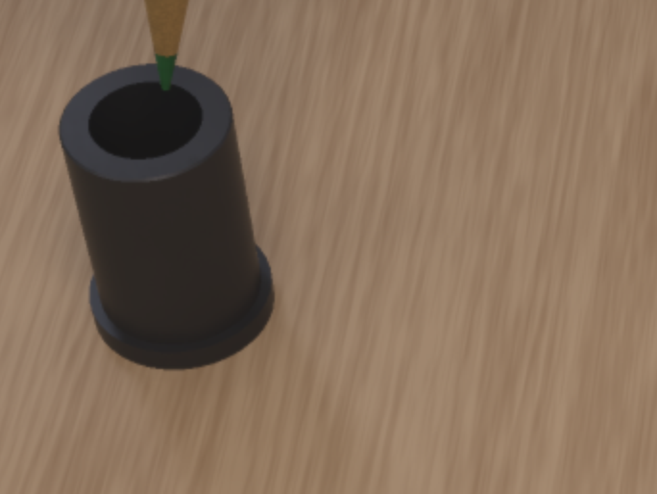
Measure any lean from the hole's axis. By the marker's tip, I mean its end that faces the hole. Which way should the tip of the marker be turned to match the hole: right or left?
Right

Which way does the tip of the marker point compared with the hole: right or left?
Left

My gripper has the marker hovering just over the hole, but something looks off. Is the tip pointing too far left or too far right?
Too far left.

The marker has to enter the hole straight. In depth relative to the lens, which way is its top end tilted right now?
Away from the lens

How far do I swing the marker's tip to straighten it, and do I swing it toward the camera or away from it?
11°, away from the camera

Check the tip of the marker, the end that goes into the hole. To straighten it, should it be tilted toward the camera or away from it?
Away from it

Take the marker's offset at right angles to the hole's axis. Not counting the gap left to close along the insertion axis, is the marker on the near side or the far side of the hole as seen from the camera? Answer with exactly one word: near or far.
near

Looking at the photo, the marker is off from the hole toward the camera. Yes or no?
Yes

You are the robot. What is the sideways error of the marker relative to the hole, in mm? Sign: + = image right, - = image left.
+4.5 mm

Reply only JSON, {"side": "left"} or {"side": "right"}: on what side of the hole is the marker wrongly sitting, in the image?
{"side": "right"}

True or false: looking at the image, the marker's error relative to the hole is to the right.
True
